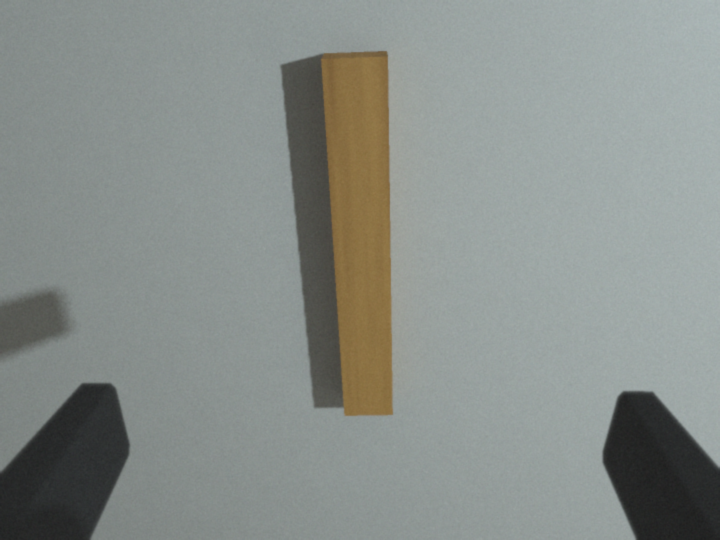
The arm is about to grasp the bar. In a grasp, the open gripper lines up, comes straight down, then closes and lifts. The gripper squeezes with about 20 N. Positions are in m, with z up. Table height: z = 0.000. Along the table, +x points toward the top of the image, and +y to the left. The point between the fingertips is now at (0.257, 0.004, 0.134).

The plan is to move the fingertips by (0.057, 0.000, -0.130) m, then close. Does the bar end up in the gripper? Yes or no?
No

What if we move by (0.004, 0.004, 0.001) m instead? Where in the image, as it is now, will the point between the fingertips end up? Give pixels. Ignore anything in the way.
(343, 403)

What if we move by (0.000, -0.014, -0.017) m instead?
(436, 364)

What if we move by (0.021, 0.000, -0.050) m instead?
(367, 208)

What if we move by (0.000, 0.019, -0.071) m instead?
(300, 246)
